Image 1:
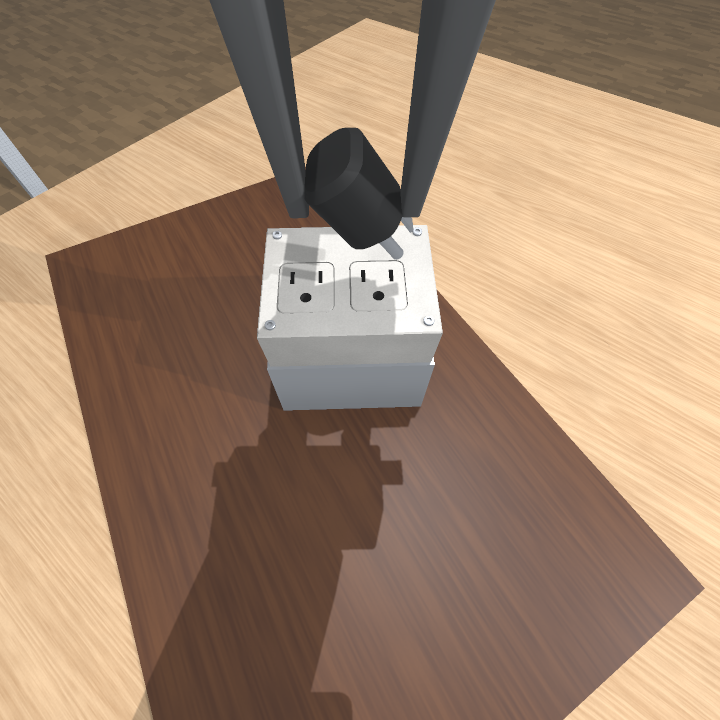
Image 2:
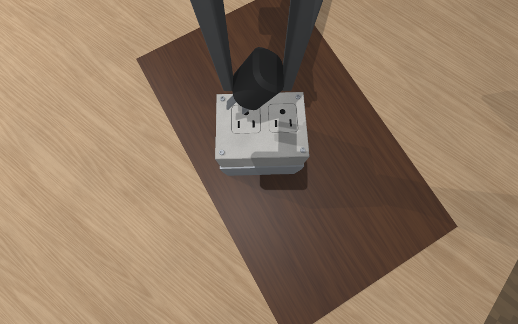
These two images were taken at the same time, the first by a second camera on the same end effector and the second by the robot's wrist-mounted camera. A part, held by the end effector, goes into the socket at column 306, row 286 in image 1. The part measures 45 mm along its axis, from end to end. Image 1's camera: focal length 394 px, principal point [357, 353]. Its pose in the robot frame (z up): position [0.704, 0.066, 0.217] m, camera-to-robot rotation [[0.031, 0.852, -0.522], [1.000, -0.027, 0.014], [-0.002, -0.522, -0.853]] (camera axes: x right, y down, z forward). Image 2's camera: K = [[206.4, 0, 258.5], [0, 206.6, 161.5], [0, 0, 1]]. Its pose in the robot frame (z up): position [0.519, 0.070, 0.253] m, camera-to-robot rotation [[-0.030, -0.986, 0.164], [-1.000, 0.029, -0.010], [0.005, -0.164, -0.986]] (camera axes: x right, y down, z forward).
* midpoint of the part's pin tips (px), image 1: [397, 243]
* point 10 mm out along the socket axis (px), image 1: [303, 272]
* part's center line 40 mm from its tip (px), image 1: [336, 170]
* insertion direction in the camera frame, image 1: [0.00, 0.44, 0.90]
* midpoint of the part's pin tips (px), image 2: [235, 102]
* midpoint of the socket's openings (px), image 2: [282, 117]
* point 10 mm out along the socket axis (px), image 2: [284, 112]
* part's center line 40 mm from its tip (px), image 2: [267, 71]
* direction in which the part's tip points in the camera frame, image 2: [-0.56, 0.21, 0.80]
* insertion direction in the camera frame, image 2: [0.00, 0.25, 0.97]
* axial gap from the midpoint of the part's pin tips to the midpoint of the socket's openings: 27.1 mm
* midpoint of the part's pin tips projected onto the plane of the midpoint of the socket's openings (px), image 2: [238, 118]
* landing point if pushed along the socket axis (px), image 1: [392, 284]
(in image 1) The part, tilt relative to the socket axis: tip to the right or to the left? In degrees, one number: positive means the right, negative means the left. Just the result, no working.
34
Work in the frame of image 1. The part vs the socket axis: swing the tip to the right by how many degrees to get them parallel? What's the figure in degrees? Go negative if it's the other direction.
-34
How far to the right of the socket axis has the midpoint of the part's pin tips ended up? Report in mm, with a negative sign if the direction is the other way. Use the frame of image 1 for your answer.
38.7
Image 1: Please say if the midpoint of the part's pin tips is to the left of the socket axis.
no
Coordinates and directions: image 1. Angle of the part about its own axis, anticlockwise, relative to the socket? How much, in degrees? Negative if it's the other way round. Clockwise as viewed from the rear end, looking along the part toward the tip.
-1
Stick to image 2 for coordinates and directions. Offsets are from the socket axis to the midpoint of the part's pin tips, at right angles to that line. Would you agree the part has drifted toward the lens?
Yes
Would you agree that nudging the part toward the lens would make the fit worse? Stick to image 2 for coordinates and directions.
Yes
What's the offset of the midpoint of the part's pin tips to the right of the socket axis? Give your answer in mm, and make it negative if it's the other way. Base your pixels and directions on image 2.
-38.7
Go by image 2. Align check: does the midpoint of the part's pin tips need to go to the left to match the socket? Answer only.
no
